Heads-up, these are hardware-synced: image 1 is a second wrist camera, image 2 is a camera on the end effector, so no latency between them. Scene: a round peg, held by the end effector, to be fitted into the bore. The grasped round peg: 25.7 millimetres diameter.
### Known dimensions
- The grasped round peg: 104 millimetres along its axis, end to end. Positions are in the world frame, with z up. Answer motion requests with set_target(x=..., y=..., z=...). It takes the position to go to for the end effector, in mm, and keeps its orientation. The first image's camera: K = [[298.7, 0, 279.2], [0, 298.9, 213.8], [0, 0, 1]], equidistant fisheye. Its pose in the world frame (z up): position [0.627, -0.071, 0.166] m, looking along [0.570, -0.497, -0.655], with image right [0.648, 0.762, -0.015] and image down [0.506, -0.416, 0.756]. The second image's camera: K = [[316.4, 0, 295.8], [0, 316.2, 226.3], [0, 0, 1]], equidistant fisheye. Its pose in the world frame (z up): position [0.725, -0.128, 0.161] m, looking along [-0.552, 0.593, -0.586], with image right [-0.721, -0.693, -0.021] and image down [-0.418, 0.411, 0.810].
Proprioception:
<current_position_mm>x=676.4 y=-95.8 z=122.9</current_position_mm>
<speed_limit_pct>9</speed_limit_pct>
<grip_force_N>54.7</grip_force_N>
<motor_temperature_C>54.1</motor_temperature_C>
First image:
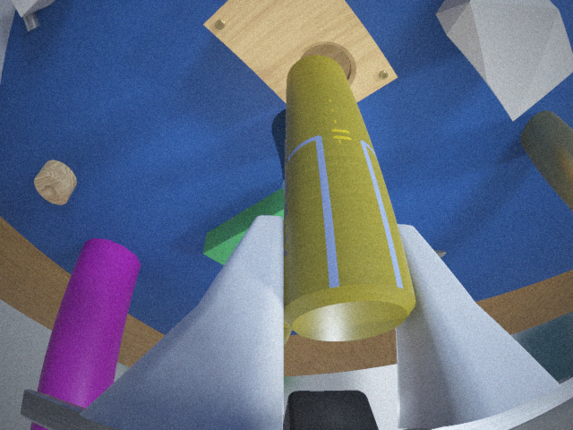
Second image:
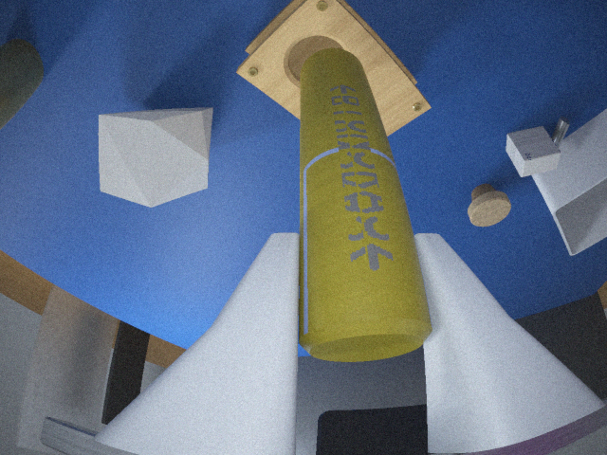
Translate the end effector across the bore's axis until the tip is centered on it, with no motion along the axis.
set_target(x=679.7, y=-91.6, z=122.9)

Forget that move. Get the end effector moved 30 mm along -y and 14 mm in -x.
set_target(x=662.4, y=-125.8, z=122.9)
